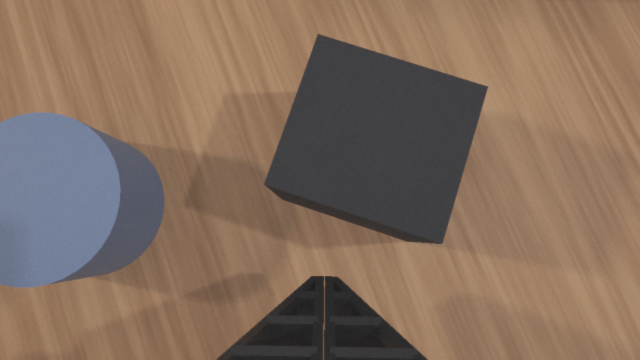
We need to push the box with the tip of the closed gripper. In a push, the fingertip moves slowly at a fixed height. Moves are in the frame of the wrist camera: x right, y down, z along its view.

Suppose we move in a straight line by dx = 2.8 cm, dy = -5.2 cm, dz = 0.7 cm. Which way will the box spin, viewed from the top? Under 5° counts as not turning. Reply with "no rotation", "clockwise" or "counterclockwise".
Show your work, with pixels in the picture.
The push goes from (324, 287) to (398, 142).
In the picture, it goes mostly up.
The center of mass is at (368, 152). Projected to the push's height, it's at (371, 146).
The push's line passes right of the center of mass.
Pushing up, right of the center of mass, turns it counterclockwise.
Answer: counterclockwise

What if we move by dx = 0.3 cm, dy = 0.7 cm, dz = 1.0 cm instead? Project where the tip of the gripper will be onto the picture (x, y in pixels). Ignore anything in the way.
(332, 298)

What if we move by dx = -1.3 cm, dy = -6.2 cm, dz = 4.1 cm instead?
(294, 129)

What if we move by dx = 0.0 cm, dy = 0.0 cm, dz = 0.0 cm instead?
(325, 287)

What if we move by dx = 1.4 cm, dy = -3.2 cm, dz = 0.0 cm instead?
(364, 197)

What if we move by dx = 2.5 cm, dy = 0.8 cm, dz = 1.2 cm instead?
(389, 300)

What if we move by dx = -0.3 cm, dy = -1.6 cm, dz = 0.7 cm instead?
(315, 240)
